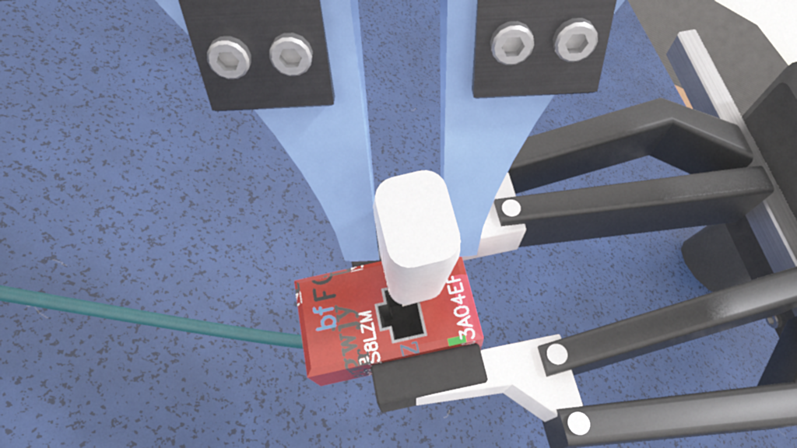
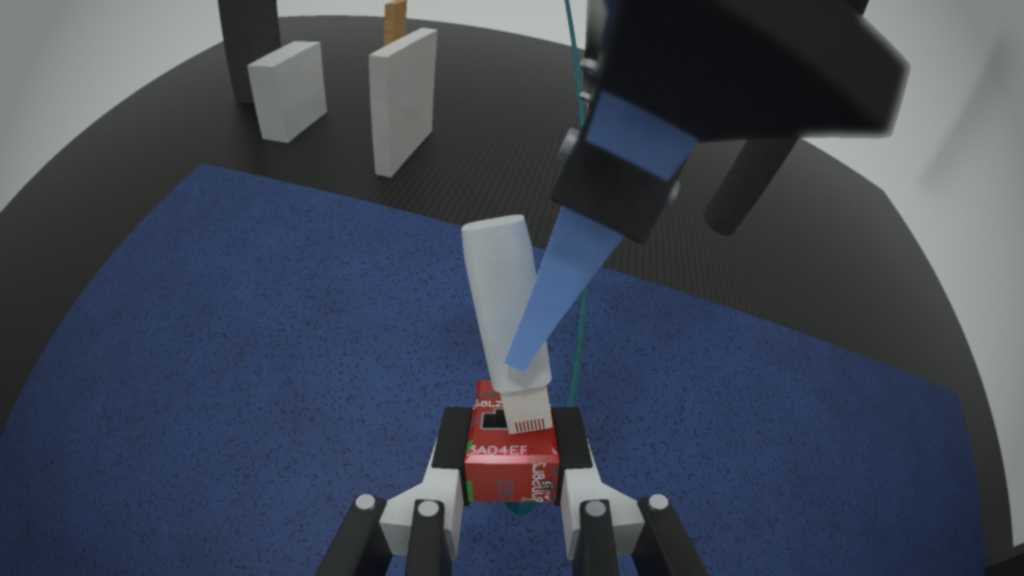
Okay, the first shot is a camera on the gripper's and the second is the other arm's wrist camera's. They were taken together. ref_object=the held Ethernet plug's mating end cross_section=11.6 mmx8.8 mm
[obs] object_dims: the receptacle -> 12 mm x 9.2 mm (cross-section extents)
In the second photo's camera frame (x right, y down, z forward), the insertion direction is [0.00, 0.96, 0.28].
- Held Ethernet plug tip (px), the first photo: [409, 278]
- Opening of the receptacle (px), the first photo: [403, 311]
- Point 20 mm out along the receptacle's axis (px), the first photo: [396, 286]
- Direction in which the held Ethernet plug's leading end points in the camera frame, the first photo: [0.00, 0.25, 0.97]
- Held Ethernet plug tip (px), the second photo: [530, 423]
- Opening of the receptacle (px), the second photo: [504, 420]
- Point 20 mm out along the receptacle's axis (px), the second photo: [503, 358]
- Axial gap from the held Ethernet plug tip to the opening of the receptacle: 1.2 mm
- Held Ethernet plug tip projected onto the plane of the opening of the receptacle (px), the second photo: [530, 427]
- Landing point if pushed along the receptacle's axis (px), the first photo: [410, 280]
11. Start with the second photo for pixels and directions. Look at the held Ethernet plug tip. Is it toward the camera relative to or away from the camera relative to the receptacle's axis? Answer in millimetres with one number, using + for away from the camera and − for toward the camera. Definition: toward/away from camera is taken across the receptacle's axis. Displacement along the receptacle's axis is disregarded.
-2.9
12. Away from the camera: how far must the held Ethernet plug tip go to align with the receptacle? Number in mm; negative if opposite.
+2.9
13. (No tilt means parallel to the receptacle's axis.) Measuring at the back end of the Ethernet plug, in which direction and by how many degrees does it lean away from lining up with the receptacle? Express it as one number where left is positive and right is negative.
+9°
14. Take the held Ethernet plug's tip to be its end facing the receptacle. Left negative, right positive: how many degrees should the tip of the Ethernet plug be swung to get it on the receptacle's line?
-9°
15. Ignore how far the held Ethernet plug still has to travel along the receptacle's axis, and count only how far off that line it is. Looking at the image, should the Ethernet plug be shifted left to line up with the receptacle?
Yes
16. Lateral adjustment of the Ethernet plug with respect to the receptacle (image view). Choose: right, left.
Left
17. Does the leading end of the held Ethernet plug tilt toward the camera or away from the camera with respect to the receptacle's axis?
Away
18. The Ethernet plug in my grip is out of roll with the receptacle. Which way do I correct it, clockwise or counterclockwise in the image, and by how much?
Clockwise, by 2°.
